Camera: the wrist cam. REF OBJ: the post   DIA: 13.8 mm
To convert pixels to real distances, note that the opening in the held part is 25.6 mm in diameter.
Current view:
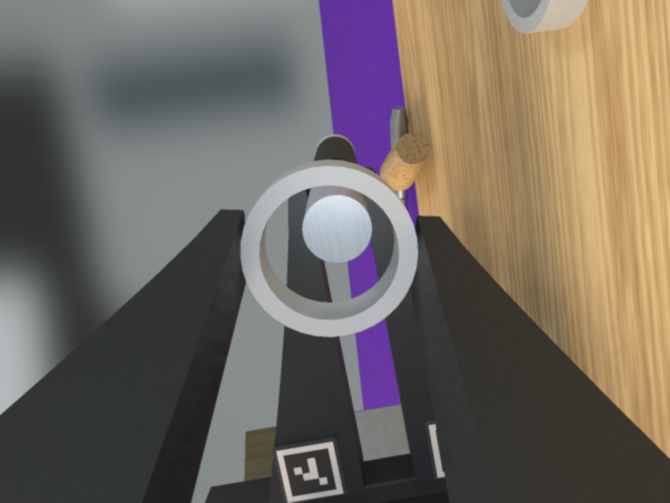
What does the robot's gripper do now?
It's lined up and straight, so guide it straight on.

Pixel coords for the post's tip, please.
(337, 229)

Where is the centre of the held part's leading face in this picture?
(329, 241)

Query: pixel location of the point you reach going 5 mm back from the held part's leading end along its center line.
(329, 248)

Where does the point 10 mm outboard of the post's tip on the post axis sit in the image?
(337, 242)

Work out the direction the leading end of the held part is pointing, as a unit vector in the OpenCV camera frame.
[0.00, -0.27, 0.96]

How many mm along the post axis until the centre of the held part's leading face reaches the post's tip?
Can't tell exactly when looking along the axis: probably 0 to 4 mm. A side view would help.

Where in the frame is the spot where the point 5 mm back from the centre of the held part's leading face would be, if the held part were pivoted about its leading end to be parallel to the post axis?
(329, 248)

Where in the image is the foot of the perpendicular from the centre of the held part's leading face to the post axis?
(337, 230)
